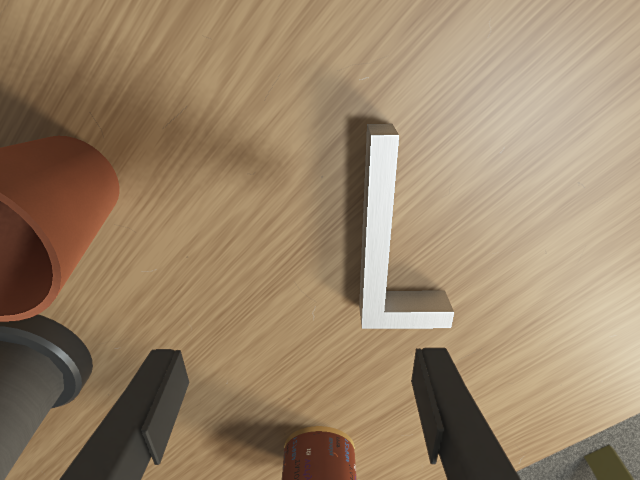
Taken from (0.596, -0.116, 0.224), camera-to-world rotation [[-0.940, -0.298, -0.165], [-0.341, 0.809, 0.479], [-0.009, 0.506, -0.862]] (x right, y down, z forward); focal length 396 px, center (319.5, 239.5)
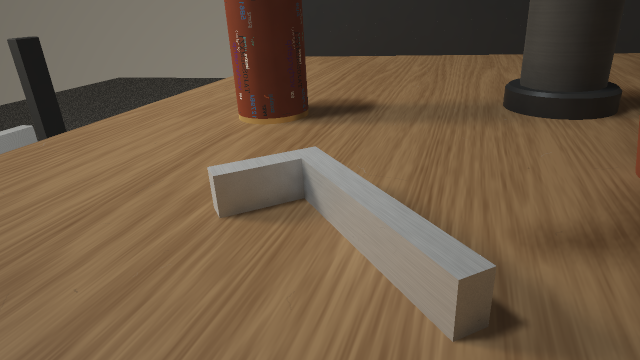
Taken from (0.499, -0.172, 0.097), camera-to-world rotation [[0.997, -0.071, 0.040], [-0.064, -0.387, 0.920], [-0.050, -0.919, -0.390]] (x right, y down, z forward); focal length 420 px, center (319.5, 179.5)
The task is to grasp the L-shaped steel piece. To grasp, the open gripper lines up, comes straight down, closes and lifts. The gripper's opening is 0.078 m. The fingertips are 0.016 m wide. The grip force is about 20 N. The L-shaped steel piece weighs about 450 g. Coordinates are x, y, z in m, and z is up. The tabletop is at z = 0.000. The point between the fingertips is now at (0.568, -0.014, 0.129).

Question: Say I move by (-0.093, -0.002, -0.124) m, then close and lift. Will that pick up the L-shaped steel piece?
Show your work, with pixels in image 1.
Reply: Open fingertips: (385, 250) and (506, 249)
Their height above the table: 0.005 m
Way in: a finger hits the L-shaped steel piece at (388, 254).
Answer: No.
